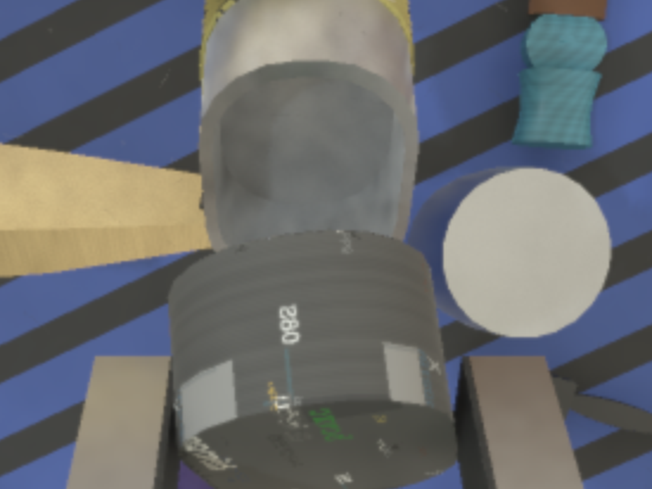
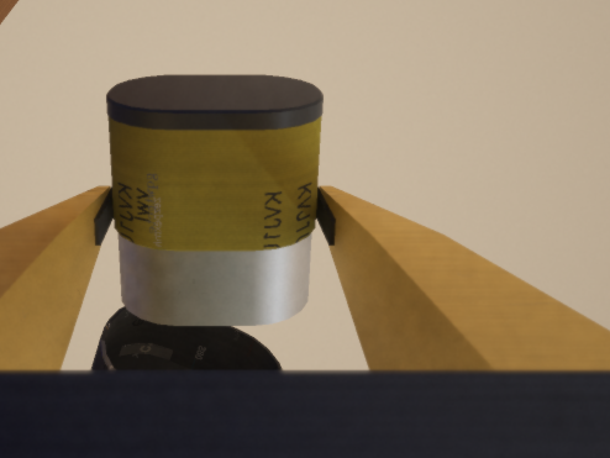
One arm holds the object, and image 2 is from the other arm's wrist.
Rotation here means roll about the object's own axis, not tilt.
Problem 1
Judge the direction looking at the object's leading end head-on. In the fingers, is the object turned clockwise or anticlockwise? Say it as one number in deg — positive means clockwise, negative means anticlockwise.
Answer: 11
